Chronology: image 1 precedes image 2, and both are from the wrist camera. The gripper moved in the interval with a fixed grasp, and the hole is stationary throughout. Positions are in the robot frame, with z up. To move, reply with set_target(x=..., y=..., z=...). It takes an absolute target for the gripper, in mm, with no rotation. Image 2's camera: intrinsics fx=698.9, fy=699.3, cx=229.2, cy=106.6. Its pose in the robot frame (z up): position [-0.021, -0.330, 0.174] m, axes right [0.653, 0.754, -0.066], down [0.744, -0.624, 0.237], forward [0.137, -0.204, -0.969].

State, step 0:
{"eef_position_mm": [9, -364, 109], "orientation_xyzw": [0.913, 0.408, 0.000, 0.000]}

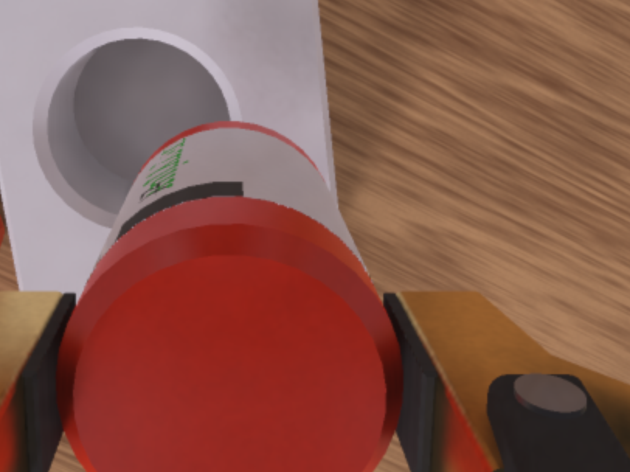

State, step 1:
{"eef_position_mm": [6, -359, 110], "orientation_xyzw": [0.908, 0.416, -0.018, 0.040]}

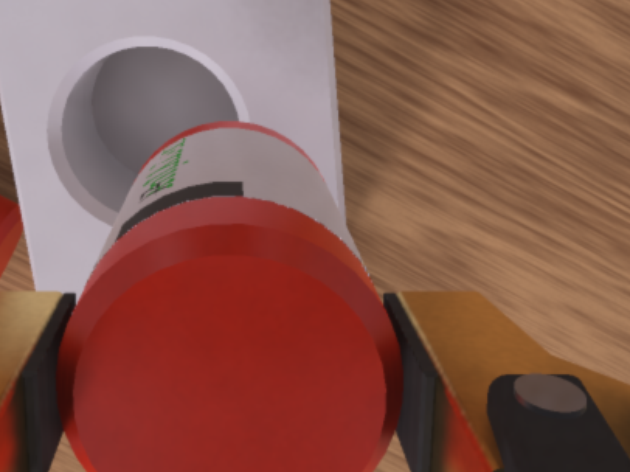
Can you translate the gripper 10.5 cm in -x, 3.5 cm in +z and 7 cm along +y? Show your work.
Now at [6, -359, 110]
Move by [-105, 70, 35]
x: 6 - 105 = -99
y: -359 + 70 = -289
z: 110 + 35 = 145
Answer: set_target(x=-99, y=-289, z=145)
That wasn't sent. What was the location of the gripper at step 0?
[9, -364, 109]
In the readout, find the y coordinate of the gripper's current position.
-359
